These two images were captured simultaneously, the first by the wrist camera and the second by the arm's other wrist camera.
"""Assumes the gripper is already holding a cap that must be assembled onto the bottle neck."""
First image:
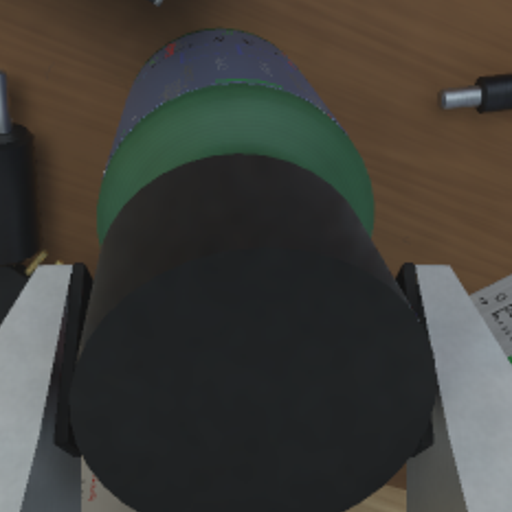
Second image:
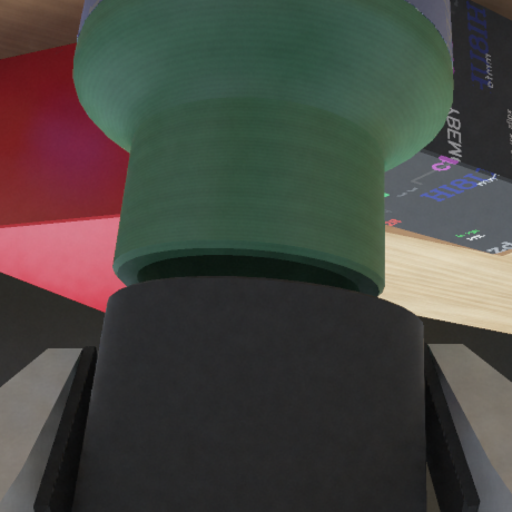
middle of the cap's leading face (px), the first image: [236, 284]
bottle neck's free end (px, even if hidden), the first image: [249, 297]
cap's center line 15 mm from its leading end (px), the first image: [245, 344]
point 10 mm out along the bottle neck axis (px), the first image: [256, 333]
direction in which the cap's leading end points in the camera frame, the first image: [-0.09, -0.48, 0.87]
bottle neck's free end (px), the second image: [247, 288]
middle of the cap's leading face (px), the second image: [264, 319]
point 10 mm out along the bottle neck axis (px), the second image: [241, 371]
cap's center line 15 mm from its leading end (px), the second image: [254, 446]
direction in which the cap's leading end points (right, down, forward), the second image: [0.08, -0.92, 0.39]
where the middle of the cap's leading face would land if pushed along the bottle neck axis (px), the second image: [265, 296]
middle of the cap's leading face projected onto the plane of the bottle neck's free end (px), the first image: [234, 275]
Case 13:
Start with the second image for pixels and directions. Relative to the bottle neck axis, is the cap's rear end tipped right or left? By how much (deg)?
1° left
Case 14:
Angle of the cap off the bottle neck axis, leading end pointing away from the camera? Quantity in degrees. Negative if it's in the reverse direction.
0
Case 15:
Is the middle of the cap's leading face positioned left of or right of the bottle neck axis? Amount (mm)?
2.3 mm right
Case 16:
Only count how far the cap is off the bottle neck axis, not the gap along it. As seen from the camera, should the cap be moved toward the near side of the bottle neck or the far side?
near
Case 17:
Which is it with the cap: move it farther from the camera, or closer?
Move it closer to the camera, 3.8 mm.
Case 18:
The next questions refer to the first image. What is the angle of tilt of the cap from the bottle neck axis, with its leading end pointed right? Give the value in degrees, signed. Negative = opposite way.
-1
